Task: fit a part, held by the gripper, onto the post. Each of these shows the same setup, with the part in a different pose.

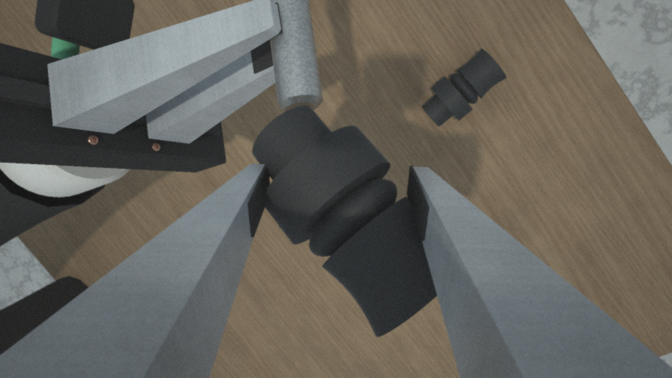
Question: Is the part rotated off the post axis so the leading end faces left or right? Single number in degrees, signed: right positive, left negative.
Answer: -30

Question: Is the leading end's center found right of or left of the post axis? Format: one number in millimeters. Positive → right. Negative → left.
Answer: -8.1

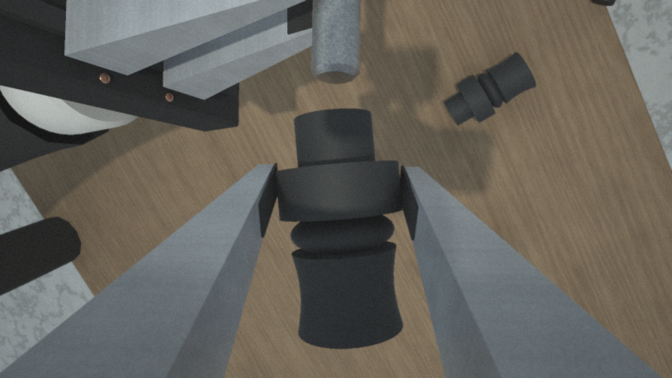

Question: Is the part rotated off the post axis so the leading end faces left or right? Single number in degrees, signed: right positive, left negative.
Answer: -6

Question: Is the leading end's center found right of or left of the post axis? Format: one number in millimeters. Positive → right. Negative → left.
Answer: -0.8

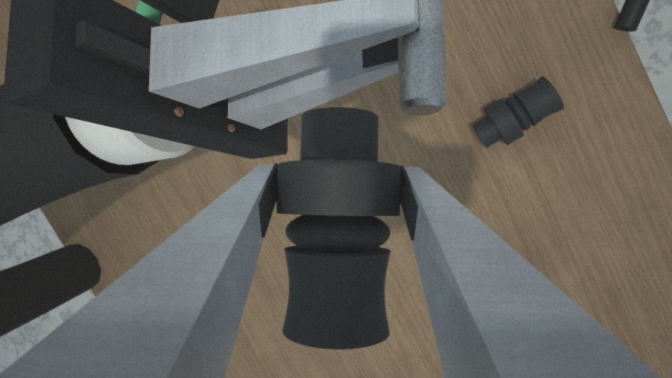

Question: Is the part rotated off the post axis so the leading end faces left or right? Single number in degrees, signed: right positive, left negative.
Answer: 1

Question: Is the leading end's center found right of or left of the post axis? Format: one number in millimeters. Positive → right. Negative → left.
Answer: -30.1

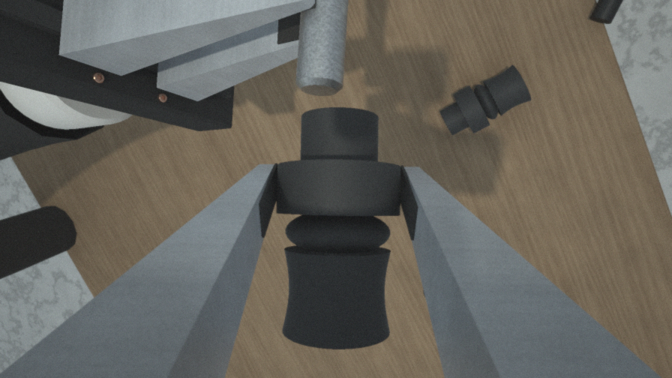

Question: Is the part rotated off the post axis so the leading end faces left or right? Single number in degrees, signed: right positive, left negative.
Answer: -3

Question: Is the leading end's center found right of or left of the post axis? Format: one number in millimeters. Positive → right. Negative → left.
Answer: 8.2

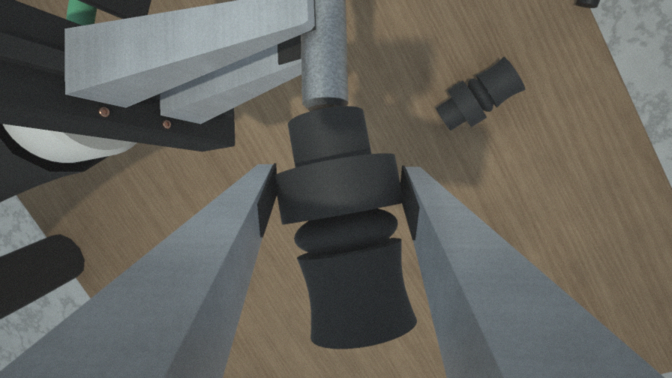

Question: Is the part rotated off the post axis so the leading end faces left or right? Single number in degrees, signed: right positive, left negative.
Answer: -9

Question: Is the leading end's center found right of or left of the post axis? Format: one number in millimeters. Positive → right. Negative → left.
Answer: -0.1

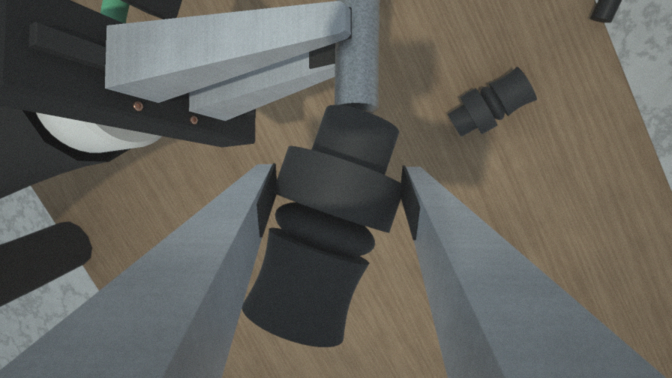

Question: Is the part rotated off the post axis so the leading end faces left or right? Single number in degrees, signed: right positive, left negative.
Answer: 18

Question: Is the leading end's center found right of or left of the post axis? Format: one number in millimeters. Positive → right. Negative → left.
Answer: 2.5

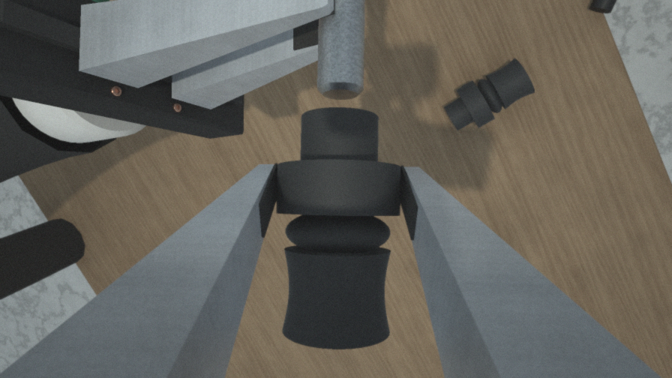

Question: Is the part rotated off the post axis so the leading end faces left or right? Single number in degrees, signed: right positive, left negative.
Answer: 0

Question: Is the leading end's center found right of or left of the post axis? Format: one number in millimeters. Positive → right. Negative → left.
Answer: 0.0

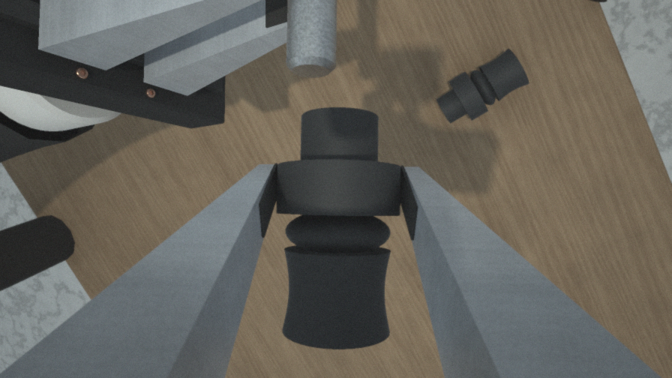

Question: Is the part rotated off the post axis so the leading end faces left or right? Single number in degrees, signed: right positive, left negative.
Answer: 0

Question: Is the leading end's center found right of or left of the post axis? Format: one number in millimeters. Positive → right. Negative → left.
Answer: 10.6
